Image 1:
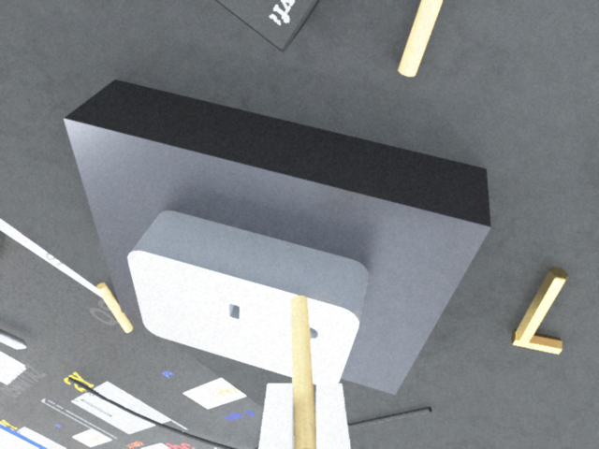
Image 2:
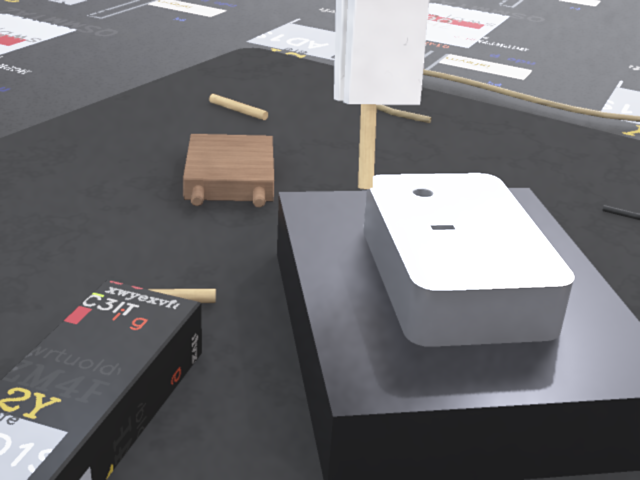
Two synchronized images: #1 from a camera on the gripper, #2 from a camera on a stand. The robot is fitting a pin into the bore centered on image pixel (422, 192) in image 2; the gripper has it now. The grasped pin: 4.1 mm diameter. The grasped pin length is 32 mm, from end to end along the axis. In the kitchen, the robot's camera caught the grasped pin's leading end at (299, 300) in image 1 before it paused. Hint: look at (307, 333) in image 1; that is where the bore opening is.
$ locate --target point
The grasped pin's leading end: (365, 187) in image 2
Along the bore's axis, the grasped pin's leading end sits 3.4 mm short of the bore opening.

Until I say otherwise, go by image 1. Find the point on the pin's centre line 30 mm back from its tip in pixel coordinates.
(305, 441)
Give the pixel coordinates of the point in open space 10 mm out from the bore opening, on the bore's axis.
(297, 367)
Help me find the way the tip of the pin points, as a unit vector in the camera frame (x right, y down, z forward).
[-0.05, -0.71, 0.70]
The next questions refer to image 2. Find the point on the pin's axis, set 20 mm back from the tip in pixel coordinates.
(368, 112)
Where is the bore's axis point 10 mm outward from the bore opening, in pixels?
(427, 159)
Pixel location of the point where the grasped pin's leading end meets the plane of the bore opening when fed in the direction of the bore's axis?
(364, 199)
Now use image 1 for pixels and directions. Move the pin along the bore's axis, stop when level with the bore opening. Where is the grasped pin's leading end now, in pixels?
(302, 289)
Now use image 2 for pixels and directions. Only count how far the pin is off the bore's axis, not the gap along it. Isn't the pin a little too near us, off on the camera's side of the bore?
Yes
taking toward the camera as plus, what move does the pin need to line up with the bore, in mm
-7.9 mm
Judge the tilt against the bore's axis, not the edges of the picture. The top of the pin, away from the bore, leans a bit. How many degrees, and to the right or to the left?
4° to the left
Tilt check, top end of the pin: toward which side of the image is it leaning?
Left
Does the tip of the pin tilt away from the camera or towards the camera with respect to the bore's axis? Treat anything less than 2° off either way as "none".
Towards
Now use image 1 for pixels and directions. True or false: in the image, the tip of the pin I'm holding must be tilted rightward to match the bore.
True
